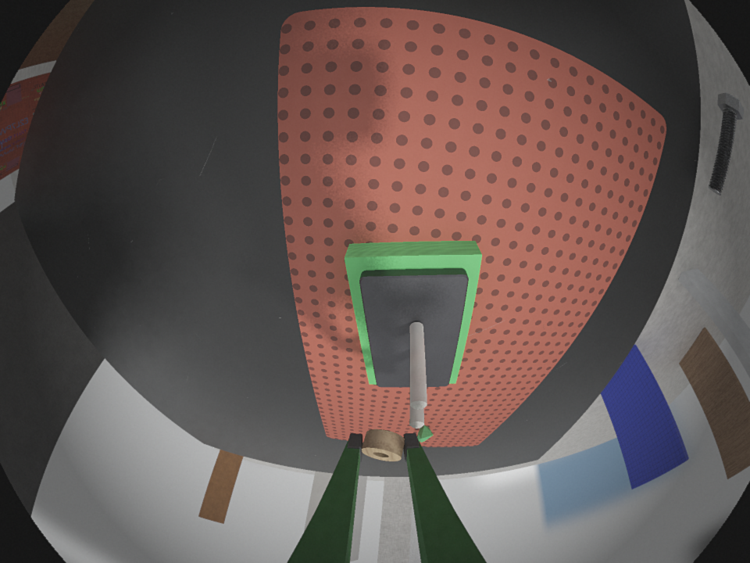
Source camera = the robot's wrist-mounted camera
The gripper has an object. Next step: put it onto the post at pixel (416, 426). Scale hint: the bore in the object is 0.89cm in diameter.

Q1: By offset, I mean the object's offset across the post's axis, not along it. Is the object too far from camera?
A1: Yes
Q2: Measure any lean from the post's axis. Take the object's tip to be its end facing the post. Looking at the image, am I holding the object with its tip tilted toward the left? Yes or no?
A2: No
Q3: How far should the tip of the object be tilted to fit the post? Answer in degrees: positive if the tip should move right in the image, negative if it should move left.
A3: -9°
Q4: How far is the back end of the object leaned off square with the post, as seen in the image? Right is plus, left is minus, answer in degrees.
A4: -9°
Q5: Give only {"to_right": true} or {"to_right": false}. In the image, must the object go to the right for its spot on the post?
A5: {"to_right": true}
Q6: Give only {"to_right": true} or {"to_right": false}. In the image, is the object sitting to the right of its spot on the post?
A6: {"to_right": false}
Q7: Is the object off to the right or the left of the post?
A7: It's off to the left.
